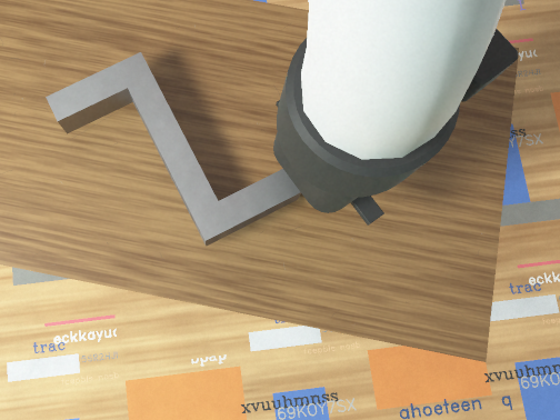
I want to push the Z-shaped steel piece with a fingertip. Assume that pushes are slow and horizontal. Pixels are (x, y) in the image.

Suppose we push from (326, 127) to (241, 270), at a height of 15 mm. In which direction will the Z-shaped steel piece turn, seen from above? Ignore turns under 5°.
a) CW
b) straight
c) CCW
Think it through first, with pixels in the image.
In the image, it goes mostly down.
The center of mass is at (173, 149).
The push's line passes right of the center of mass.
Pushing down, right of the center of mass, turns it clockwise.
Answer: a
